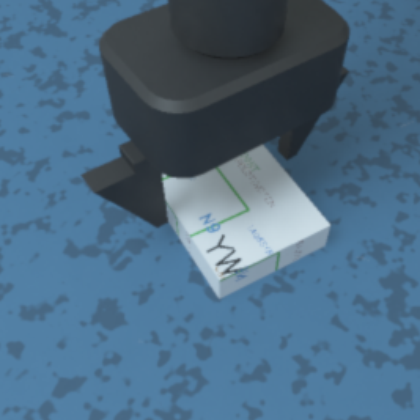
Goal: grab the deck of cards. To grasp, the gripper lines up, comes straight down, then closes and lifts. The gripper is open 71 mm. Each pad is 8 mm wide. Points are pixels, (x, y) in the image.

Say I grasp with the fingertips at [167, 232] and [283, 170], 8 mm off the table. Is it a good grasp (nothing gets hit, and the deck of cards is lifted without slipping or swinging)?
Yes.
